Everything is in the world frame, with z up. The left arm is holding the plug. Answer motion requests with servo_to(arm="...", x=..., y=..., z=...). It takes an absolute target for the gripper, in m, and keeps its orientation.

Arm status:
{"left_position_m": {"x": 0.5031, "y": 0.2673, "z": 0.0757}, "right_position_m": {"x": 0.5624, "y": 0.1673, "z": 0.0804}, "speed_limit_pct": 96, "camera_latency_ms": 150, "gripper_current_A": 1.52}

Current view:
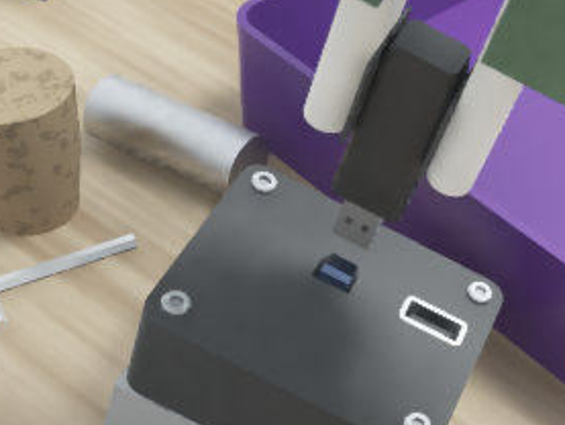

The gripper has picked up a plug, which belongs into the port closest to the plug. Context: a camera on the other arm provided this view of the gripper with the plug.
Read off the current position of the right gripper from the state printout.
{"x": 0.5624, "y": 0.1673, "z": 0.0804}
